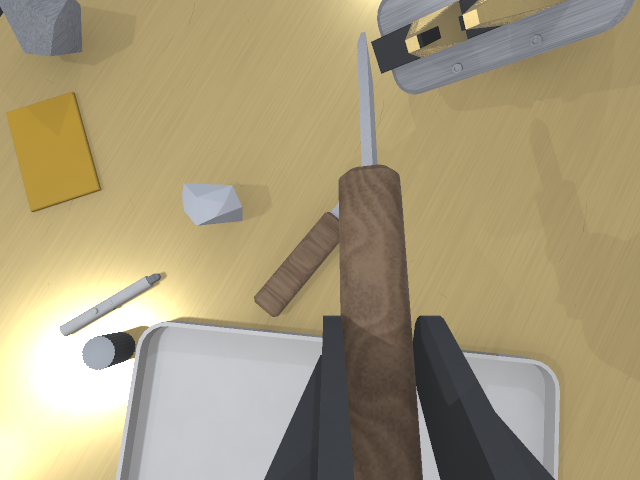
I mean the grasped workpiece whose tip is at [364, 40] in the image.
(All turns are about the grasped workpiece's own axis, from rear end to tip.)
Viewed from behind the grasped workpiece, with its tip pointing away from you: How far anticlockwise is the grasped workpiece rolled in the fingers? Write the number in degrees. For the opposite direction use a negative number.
13
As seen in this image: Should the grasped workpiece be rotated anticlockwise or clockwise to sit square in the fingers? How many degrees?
13° clockwise
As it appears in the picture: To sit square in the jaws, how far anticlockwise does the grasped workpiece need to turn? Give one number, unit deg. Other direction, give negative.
-13
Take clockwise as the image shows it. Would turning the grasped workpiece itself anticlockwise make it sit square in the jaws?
no
